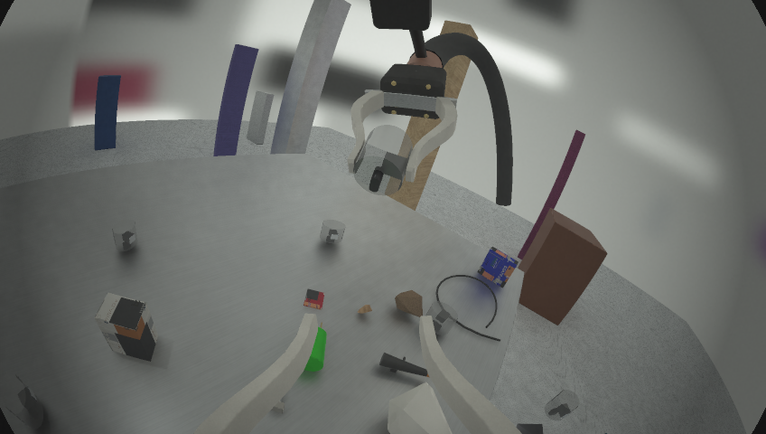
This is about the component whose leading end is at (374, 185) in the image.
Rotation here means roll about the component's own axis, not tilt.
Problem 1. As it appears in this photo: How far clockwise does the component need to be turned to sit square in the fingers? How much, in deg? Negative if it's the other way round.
-14
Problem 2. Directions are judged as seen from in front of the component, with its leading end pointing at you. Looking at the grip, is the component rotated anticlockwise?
no
